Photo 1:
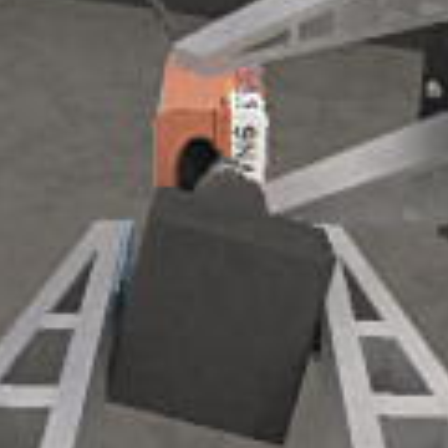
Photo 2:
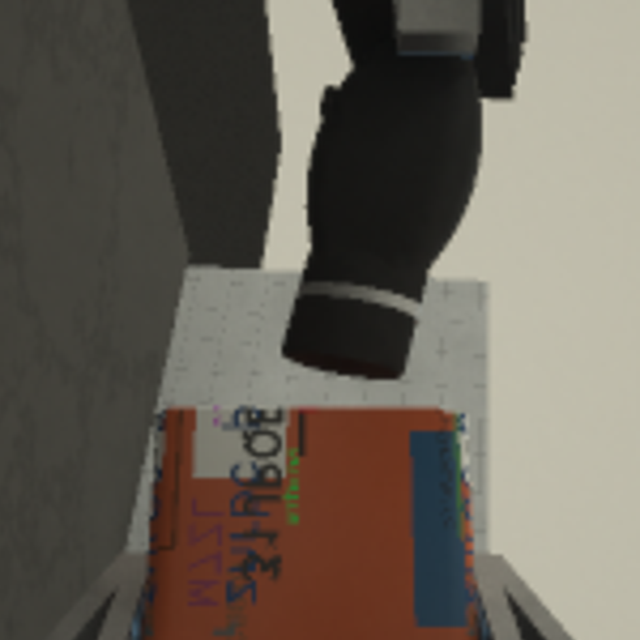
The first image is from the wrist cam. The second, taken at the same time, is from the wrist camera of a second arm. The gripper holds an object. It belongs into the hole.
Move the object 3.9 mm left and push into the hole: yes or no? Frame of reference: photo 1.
No. Tilt the object's tail end 14° to the far side, pivoting on its leading end. Roll it 14° counterclockwise, as seen from its tail end. Then make that move, and guide it straight in.
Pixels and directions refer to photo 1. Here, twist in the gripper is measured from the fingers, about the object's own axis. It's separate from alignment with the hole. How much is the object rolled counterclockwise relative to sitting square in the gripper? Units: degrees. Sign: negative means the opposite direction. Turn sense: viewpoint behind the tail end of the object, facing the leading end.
-14
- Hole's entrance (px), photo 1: [199, 179]
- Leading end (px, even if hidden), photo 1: [218, 198]
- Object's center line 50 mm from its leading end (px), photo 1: [218, 293]
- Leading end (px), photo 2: [340, 365]
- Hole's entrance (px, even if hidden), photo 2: [337, 434]
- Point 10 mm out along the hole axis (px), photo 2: [337, 361]
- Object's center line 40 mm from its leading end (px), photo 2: [409, 105]
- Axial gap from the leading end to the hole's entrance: 8.1 mm
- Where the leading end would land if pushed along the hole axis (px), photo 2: [340, 427]
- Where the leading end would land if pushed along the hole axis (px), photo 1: [219, 178]
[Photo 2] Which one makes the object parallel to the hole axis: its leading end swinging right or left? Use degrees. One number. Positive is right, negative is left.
+14
